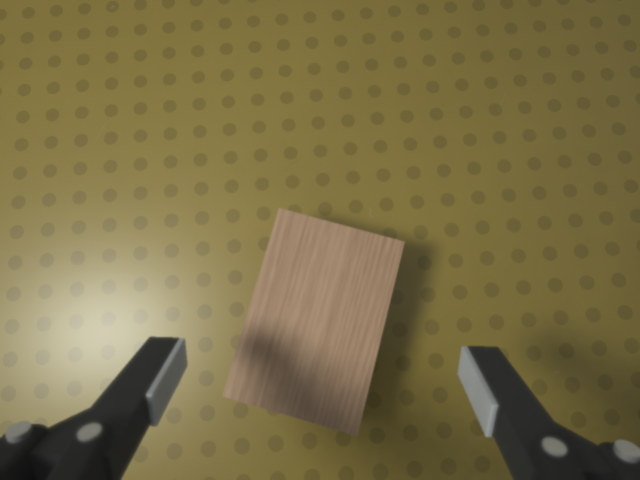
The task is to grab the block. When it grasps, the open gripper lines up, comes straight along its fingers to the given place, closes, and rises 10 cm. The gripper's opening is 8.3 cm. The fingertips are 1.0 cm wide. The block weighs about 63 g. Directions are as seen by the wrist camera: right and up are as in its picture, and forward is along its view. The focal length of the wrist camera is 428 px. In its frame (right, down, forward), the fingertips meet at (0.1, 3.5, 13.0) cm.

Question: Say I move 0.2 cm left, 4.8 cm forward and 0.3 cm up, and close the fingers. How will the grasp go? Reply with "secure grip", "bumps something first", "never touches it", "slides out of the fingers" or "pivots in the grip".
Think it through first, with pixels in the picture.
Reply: Open fingertips: (218, 313) and (417, 319)
Their height above the table: 1.3 cm
Way in: clear.
The fingers overlap it by 1.9 cm from their tips.
Width at the pads: 5.7 cm
Once gripped, the pads press on it about 15° from head-on.
Weight: about 63 g
Center of mass: (316, 316)
The pads can hold that.
Answer: secure grip
